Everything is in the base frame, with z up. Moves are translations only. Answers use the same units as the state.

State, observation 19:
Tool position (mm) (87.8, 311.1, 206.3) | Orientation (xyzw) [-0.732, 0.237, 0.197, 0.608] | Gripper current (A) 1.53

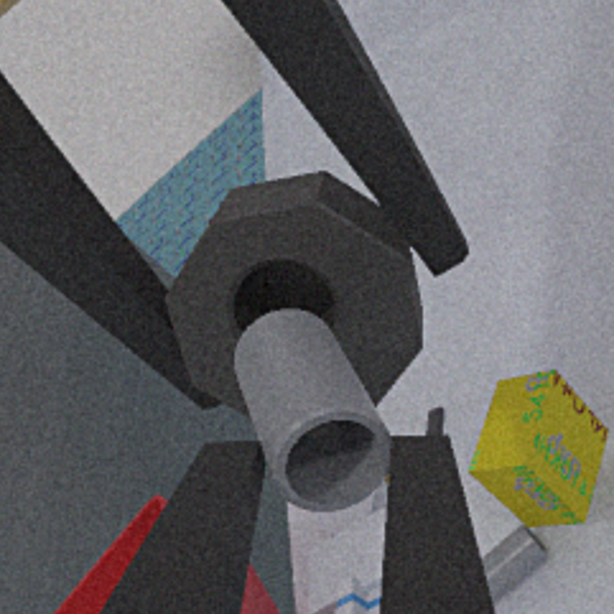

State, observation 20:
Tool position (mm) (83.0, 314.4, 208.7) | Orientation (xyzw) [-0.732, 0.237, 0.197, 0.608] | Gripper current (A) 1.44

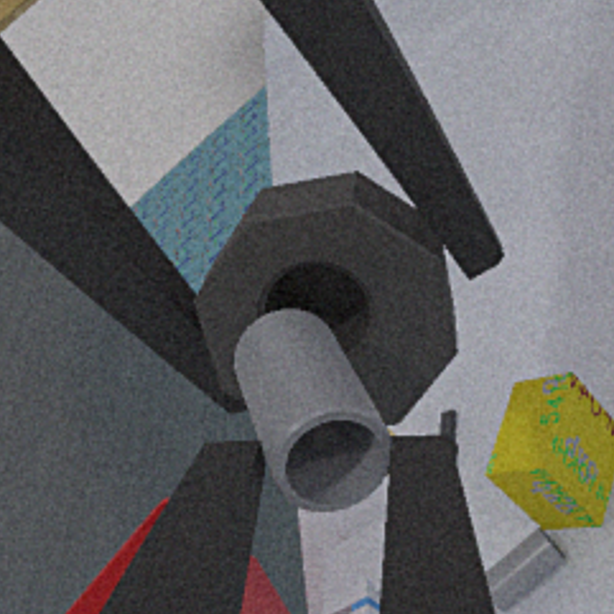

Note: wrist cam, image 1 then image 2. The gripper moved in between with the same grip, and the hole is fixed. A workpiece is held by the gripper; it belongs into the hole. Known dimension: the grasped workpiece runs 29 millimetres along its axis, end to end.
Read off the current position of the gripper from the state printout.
(83.0, 314.4, 208.7)
